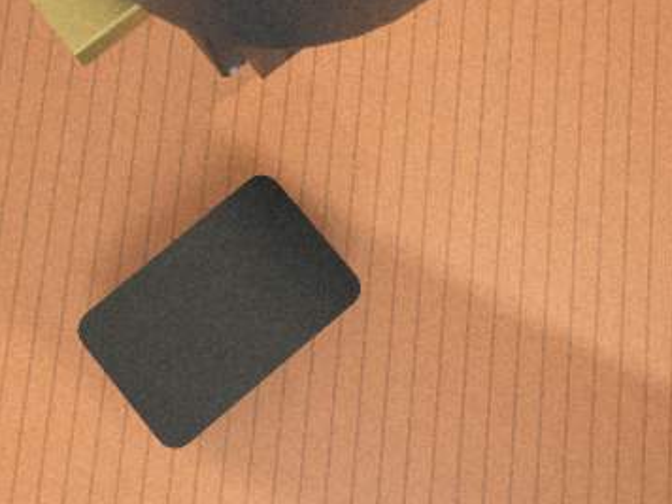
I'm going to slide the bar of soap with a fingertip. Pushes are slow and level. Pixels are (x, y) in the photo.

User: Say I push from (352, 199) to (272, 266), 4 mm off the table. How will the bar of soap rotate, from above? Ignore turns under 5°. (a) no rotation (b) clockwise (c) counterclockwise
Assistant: a
